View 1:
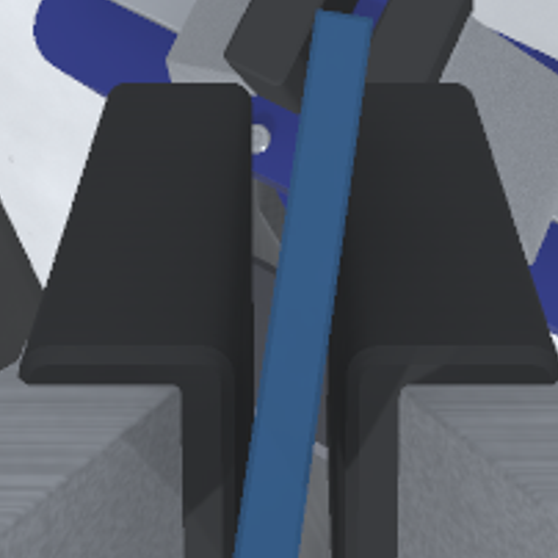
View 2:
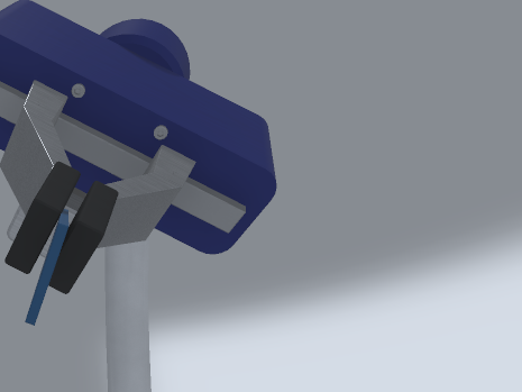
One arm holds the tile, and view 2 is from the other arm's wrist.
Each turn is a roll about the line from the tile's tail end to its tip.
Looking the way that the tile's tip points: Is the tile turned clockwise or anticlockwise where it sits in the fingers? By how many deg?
clockwise, 9°
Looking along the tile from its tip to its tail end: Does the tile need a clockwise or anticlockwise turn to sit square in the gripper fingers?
clockwise
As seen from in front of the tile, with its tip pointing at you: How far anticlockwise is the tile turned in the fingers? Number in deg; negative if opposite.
9
